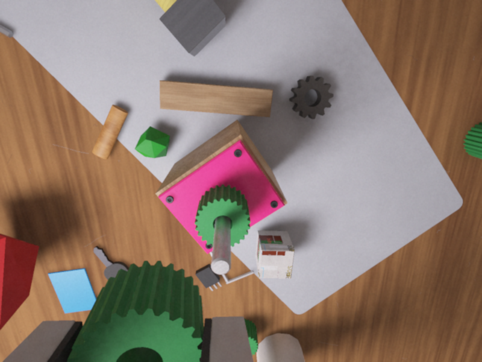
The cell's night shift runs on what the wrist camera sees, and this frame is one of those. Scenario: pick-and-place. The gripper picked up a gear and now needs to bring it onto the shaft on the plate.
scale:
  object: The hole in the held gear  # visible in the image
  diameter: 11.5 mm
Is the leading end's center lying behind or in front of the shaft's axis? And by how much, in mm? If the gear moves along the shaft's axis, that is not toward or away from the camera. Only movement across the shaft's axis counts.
5.6 mm in front
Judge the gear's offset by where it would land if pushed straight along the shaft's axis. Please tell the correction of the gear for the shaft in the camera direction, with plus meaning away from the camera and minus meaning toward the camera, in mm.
+5.6 mm
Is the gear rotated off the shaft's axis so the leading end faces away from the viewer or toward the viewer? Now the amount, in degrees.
8° away
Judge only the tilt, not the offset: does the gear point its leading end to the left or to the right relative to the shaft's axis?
Left
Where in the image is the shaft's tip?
(221, 267)
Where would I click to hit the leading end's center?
(151, 306)
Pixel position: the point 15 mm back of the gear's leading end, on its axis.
(144, 341)
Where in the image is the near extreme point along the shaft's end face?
(222, 260)
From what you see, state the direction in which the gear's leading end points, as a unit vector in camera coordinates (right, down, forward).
[-0.19, -0.22, 0.96]
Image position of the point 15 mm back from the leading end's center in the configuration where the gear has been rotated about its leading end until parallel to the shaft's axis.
(137, 347)
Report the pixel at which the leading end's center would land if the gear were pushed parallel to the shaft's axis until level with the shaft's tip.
(170, 249)
